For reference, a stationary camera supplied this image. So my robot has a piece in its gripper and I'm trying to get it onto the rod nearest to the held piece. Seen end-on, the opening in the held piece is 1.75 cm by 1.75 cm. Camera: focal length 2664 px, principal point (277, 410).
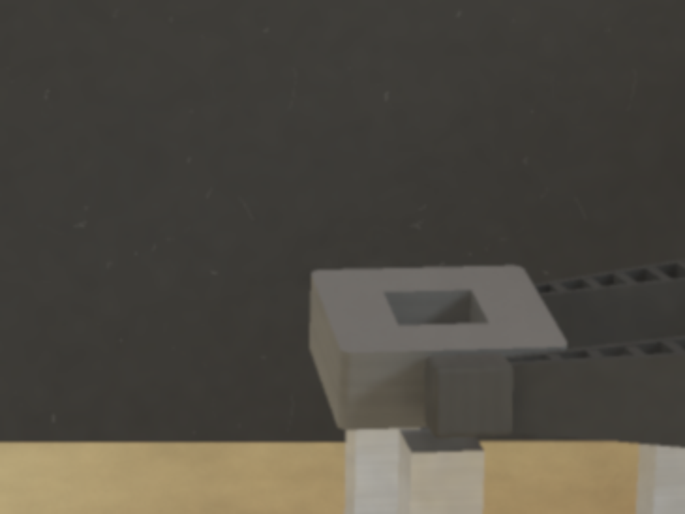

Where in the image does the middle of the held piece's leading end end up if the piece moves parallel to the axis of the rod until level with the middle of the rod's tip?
(430, 434)
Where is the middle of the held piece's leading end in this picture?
(431, 382)
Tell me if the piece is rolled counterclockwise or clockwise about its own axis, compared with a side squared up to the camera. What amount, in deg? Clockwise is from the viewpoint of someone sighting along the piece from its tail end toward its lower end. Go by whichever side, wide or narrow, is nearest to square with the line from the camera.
11° counterclockwise
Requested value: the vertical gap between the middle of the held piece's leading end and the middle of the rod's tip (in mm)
10.6
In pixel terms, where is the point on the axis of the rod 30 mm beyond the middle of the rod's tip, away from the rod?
(445, 291)
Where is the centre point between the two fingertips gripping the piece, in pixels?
(404, 364)
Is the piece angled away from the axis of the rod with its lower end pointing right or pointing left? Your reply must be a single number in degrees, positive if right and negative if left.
-1
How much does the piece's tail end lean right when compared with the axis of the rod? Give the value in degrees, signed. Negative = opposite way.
1
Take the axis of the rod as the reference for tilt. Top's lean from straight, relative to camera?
5° toward the camera.
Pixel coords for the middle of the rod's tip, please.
(441, 440)
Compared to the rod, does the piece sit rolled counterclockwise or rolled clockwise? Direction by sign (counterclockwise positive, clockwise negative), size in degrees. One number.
0
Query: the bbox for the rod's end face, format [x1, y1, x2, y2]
[399, 427, 484, 453]
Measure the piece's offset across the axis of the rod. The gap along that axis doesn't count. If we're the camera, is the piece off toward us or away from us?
away from us
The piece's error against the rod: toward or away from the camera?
Away
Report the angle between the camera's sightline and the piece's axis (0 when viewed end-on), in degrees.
67
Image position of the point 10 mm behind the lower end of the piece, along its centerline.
(434, 335)
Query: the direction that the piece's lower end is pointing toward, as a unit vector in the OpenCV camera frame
[-0.02, 0.91, 0.40]
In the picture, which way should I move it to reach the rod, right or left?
right
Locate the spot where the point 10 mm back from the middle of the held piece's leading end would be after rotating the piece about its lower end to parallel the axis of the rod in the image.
(433, 333)
